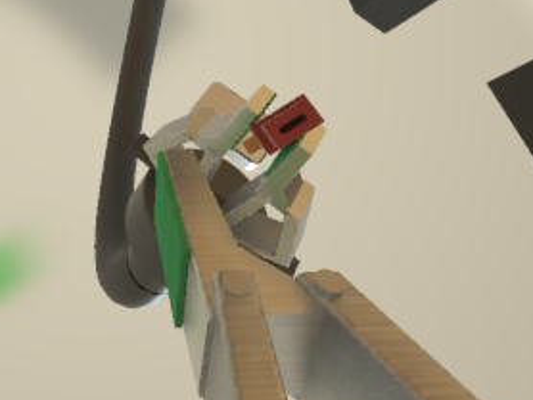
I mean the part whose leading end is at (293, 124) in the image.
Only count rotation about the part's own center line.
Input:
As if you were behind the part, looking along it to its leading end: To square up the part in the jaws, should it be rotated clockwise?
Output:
yes
